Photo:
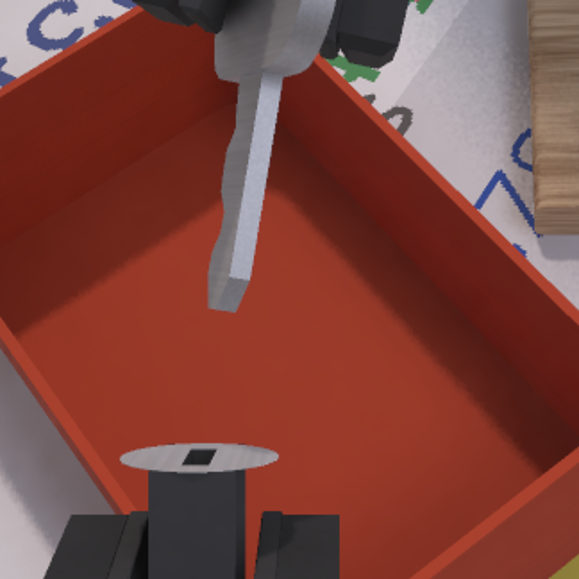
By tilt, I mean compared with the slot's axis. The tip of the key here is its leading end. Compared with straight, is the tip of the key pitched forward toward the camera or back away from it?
The tip is pitched forward toward the camera.

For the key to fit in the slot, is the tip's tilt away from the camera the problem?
No

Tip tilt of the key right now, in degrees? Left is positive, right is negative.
+9°

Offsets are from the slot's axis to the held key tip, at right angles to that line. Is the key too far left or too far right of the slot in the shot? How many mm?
Right, 1.9 mm

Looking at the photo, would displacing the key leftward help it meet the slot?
Yes

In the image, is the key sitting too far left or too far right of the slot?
Right
